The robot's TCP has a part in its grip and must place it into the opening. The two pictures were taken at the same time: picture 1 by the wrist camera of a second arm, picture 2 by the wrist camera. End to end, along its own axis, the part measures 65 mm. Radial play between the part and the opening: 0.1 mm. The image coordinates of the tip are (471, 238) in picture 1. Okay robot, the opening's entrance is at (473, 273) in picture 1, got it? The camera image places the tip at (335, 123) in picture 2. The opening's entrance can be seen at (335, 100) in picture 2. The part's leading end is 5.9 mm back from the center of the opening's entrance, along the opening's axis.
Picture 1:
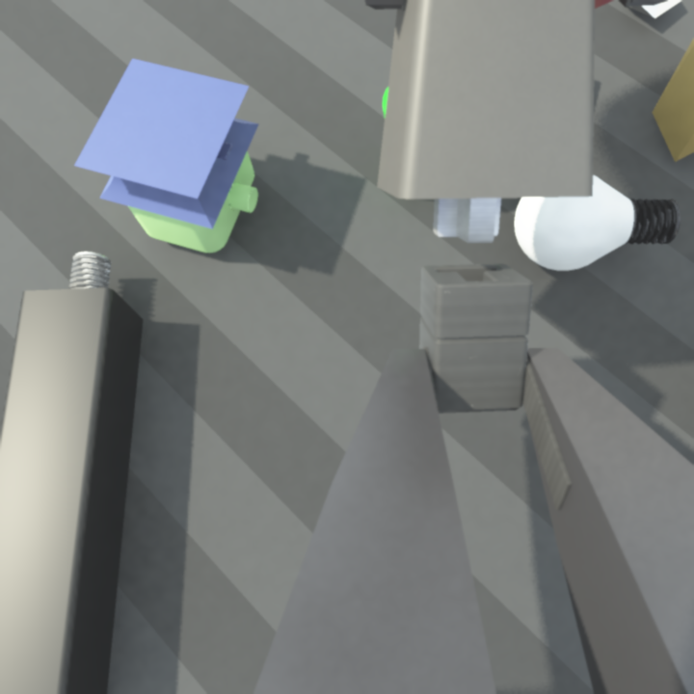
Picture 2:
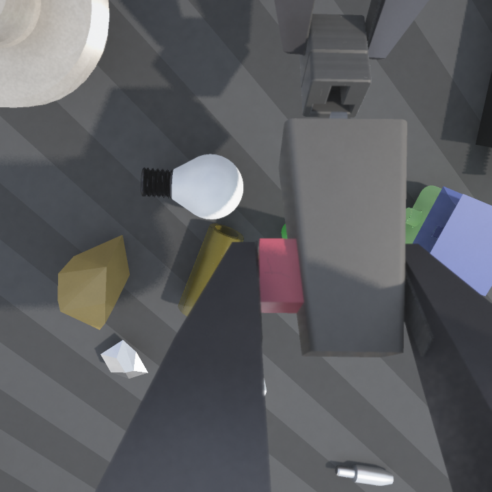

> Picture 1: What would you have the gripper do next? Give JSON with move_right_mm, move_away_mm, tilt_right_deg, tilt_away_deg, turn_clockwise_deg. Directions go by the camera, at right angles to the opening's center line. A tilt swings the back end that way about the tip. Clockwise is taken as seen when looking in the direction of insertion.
{"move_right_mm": 0.8, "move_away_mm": -2.4, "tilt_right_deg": -1, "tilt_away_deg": 0, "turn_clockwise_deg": 2}
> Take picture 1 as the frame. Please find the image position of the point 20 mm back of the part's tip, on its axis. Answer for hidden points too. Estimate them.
(479, 119)
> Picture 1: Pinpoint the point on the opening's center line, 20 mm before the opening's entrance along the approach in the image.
(479, 156)
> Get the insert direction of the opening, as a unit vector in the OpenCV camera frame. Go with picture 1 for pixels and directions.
[0.02, 0.94, 0.33]
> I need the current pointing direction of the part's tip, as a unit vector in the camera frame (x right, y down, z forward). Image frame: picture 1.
[0.00, 0.94, 0.33]
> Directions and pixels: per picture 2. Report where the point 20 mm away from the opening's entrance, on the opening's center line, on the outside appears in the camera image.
(340, 162)
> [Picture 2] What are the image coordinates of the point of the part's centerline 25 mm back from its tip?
(339, 202)
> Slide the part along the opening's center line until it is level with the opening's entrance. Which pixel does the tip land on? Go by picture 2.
(333, 106)
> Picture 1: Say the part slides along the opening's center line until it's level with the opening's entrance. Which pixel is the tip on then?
(469, 270)
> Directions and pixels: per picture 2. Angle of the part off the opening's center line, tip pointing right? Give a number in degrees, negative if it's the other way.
1
